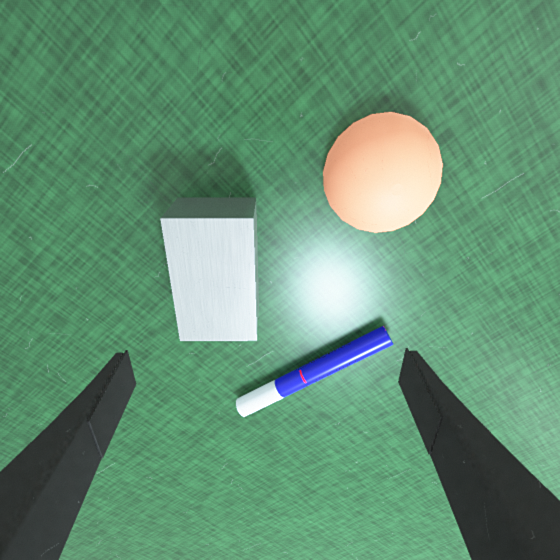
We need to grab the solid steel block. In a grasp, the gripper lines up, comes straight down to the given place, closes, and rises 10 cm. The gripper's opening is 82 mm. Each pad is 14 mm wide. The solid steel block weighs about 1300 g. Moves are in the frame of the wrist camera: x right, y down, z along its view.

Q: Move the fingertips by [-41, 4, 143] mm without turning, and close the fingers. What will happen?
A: It swings in the fingers, since they grip too far from its center of mass.

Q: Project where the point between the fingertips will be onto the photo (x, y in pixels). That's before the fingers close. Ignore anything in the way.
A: [217, 323]

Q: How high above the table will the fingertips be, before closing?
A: 21 mm
